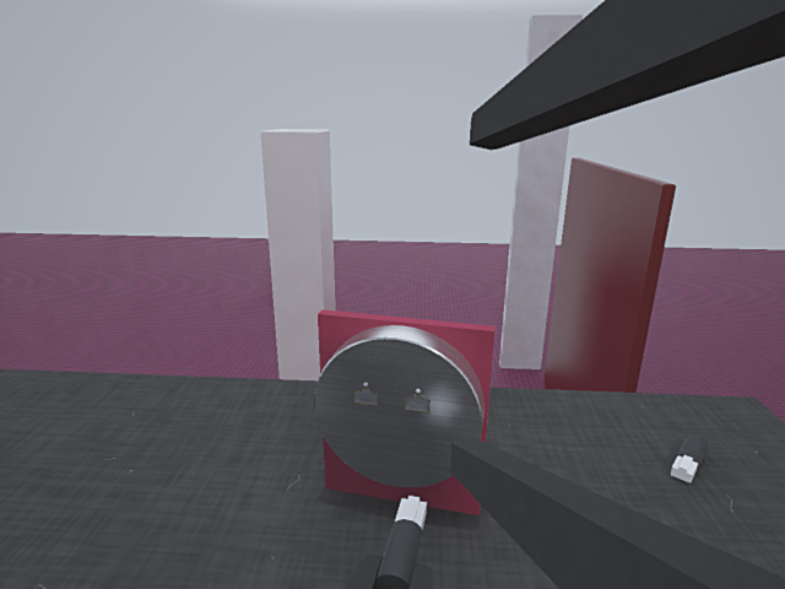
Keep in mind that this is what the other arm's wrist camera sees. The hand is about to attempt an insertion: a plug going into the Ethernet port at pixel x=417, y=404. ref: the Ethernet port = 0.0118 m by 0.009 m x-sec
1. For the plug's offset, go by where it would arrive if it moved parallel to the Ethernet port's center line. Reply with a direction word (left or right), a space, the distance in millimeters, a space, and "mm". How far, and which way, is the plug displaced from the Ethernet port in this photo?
right 12.6 mm
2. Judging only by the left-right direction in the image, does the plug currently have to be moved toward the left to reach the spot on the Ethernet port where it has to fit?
Yes
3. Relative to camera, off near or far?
Far
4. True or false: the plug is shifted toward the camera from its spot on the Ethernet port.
False
